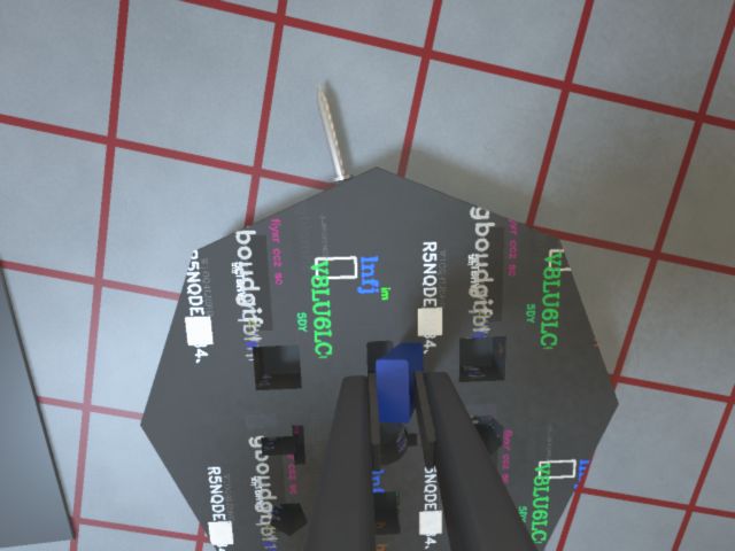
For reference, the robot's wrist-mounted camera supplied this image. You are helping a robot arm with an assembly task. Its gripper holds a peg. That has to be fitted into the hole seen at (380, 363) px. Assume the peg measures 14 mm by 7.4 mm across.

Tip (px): [411, 365]
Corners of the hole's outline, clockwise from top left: [366, 341], [393, 340], [394, 385], [367, 386]
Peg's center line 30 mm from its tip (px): [395, 387]
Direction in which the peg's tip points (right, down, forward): [0.23, 0.04, 0.97]
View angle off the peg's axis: 12 degrees
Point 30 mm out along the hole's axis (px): [388, 411]
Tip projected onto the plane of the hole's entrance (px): [410, 362]

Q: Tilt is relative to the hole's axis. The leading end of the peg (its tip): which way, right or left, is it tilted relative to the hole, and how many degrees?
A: Right, 11°

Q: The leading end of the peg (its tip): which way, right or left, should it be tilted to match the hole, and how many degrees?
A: Left, 11°

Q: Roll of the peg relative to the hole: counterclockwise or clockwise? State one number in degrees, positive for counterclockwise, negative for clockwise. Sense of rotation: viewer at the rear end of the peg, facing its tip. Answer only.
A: 1

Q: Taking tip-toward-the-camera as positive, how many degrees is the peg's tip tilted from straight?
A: -16 degrees

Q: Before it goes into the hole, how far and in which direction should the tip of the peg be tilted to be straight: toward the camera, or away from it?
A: 16° toward the camera
